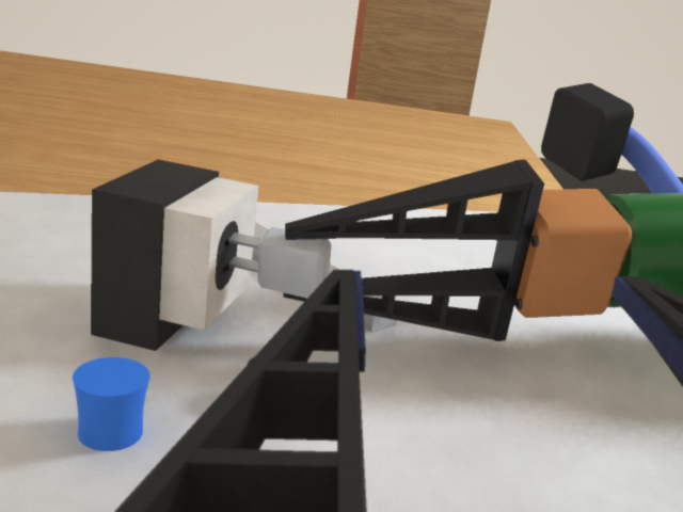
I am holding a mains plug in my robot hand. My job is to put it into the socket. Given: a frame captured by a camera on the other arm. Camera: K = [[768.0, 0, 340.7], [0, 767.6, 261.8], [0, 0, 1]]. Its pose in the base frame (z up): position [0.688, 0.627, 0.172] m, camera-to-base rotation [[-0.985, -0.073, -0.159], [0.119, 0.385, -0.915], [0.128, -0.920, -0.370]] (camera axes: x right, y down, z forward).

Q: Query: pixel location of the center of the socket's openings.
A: [227, 255]
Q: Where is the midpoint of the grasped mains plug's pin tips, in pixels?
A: [230, 249]
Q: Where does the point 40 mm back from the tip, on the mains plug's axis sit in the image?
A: [316, 268]
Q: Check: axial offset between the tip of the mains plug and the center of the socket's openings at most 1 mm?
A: Yes
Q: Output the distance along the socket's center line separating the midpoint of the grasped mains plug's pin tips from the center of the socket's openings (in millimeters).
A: 0 mm
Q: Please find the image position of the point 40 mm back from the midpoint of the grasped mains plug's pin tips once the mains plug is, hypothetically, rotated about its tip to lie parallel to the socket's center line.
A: [316, 268]
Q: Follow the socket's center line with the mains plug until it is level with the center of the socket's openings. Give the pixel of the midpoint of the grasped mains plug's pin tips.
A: [230, 249]
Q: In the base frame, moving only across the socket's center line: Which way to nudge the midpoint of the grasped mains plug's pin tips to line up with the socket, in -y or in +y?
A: +y
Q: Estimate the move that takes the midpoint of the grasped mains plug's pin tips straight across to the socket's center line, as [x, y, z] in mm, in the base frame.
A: [1.3, 3.4, -1.8]
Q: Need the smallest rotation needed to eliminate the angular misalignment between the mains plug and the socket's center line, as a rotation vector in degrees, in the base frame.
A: [0, 0, 0]
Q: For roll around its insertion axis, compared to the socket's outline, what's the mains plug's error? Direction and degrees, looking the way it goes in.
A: Counterclockwise 12°
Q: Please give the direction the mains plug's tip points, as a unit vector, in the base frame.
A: [0.93, -0.36, 0.00]
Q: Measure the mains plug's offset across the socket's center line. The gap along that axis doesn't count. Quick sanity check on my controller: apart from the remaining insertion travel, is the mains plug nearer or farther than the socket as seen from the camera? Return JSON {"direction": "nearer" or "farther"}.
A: {"direction": "farther"}
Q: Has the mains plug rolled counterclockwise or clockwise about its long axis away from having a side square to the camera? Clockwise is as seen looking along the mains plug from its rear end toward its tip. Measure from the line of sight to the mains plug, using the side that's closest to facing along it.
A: Counterclockwise
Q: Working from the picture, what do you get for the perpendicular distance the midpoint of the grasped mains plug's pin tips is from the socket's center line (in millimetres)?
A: 4 mm
